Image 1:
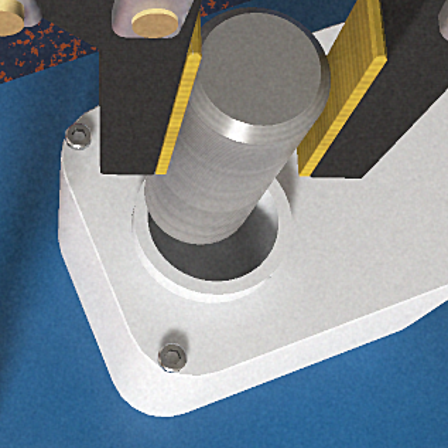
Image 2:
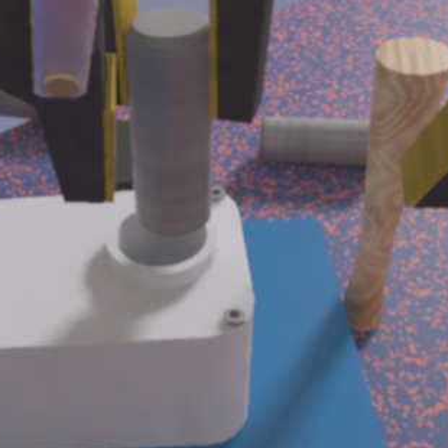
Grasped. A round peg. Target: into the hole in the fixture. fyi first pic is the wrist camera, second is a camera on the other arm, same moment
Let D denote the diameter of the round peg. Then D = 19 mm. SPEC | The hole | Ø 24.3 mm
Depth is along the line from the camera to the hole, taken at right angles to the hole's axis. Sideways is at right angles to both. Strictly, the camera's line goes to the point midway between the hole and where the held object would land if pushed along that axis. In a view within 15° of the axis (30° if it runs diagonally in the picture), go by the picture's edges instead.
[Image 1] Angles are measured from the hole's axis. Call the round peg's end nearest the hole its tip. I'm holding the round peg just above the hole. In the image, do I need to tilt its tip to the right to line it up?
Yes
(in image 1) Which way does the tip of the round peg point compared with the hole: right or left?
Left
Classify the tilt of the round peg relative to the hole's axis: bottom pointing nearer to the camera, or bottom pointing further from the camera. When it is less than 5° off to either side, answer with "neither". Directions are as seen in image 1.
neither
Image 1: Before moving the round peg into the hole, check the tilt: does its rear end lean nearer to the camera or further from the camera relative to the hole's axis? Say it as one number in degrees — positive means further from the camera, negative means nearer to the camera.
-3
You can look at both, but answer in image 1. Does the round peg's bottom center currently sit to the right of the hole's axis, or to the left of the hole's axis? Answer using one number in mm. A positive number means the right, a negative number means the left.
-4.4
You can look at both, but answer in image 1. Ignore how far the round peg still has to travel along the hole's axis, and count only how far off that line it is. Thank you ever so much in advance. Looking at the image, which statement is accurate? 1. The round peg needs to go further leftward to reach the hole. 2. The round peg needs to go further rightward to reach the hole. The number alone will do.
2
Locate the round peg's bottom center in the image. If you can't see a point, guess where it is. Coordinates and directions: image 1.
(196, 195)
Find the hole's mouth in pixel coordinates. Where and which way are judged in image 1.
(213, 218)
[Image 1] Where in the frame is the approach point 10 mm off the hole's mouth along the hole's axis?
(222, 198)
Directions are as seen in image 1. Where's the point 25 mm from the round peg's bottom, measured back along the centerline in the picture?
(221, 144)
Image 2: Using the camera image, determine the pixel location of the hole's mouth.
(161, 234)
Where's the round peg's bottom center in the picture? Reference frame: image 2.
(173, 218)
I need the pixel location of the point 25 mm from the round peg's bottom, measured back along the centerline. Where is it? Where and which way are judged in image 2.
(171, 131)
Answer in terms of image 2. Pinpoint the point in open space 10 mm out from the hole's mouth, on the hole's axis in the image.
(159, 205)
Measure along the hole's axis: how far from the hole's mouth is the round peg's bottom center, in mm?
7.9 mm
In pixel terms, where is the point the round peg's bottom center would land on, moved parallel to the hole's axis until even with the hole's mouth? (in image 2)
(174, 241)
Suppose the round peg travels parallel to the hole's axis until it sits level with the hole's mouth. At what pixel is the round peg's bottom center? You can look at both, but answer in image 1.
(190, 211)
